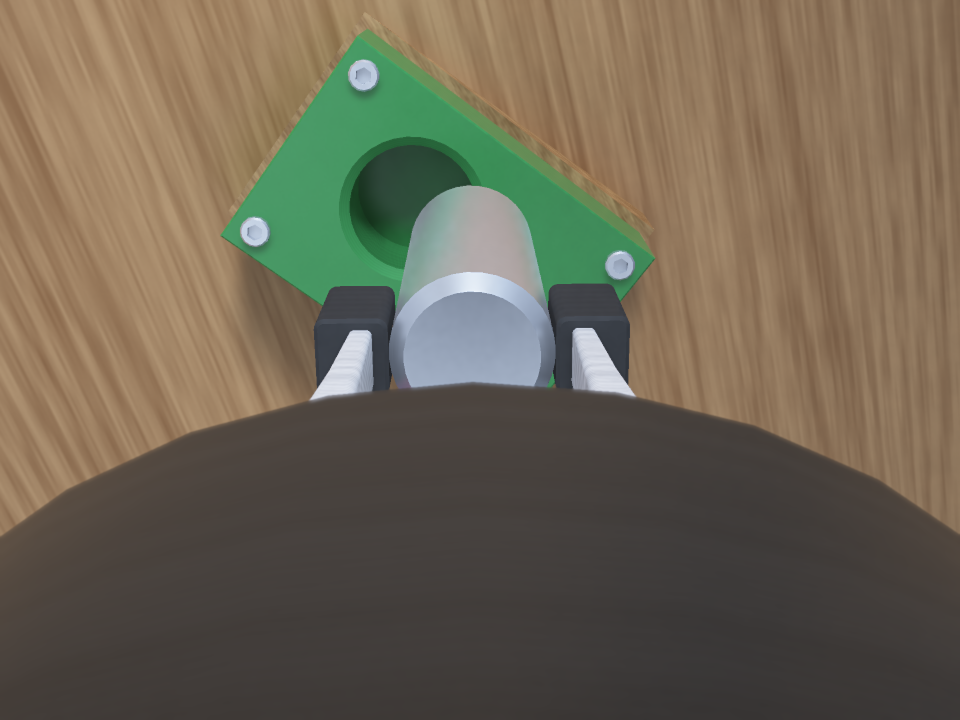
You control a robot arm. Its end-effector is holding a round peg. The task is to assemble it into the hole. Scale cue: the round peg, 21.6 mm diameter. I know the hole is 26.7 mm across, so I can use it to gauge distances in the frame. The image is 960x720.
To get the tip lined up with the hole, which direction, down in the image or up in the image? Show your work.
Tip at [471, 243], hole at [412, 210]
Gap along the axis ≈ 36.1 mm
Pushed straight in, it lands at [470, 204]
Its miss has a component of 6.0 px up in the image
Scale that way ≈ 4.75 px/mm
Offset = 6.0 / 4.75 = 1.3 mm
Answer: down

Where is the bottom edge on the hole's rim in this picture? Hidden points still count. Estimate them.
[413, 272]

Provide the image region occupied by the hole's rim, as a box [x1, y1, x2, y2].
[348, 146, 476, 272]

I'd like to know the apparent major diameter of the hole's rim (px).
128 px

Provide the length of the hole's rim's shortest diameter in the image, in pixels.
125 px

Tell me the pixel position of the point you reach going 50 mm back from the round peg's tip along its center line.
[471, 323]

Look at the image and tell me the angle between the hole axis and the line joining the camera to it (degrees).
12 deg

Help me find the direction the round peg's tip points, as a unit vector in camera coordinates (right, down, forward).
[-0.01, -0.32, 0.95]

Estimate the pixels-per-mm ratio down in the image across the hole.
4.7

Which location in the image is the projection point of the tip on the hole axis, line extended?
[403, 250]
